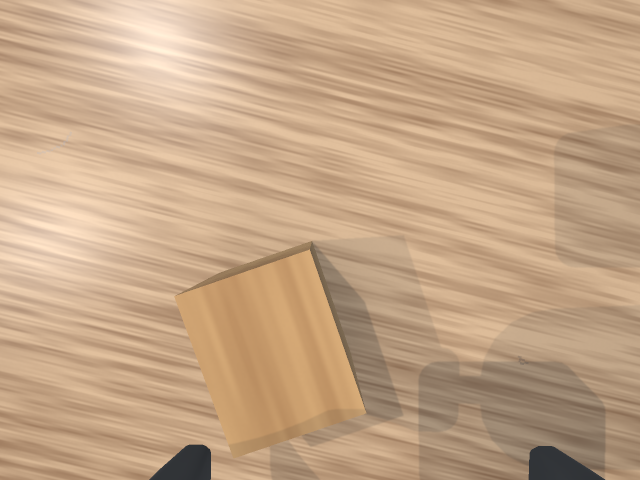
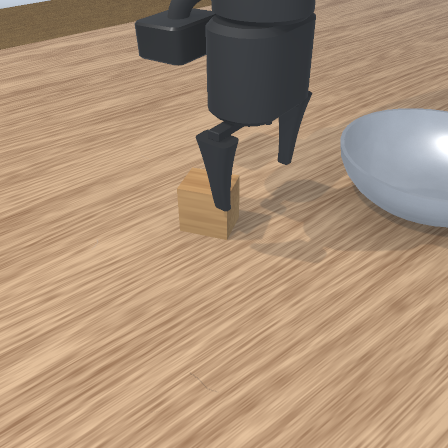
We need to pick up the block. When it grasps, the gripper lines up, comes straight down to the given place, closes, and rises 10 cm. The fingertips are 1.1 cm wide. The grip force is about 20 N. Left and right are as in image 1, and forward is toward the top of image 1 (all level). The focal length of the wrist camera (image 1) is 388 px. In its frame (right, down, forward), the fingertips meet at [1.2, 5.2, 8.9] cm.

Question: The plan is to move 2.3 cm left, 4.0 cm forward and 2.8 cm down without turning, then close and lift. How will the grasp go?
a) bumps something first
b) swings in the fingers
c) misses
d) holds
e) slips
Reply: d

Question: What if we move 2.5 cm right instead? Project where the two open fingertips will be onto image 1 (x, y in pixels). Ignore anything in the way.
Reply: [322, 464] and [638, 465]
